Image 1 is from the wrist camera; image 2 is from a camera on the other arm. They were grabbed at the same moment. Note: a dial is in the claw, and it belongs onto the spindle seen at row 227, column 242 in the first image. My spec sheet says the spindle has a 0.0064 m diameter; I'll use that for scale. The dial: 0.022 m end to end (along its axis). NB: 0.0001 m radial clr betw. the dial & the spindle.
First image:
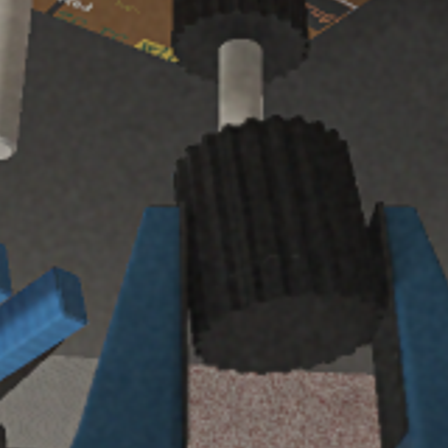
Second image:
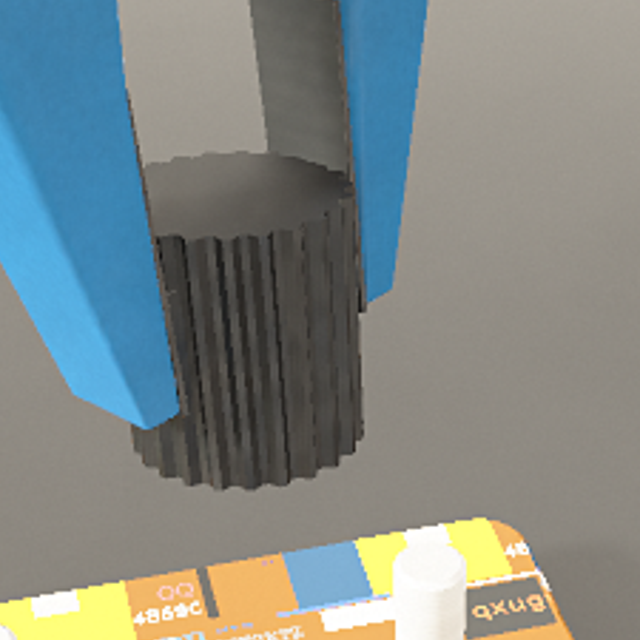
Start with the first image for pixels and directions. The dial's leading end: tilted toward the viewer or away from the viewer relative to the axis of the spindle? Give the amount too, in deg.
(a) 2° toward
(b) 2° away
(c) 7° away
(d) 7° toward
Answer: c
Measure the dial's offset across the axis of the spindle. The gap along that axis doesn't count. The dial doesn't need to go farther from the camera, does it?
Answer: Yes, it does.
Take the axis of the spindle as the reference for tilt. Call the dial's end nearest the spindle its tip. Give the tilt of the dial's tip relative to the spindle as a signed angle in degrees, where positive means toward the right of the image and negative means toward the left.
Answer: -8°
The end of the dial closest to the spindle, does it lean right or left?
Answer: It leans left.
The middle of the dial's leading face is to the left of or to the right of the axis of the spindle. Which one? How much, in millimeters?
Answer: 2.6 mm right
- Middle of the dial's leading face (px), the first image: [261, 168]
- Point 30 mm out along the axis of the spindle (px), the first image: [241, 439]
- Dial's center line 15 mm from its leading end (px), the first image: [280, 279]
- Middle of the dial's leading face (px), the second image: [249, 433]
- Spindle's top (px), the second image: [430, 561]
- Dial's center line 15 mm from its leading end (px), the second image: [233, 275]
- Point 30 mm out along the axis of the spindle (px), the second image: [433, 251]
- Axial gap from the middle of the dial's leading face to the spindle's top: 2.0 mm
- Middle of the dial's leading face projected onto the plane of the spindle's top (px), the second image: [250, 450]
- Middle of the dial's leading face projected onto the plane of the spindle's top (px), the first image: [261, 153]
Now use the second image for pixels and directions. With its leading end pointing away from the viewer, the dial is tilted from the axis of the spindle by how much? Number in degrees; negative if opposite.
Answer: -10
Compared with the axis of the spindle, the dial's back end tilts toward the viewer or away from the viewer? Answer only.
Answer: Away
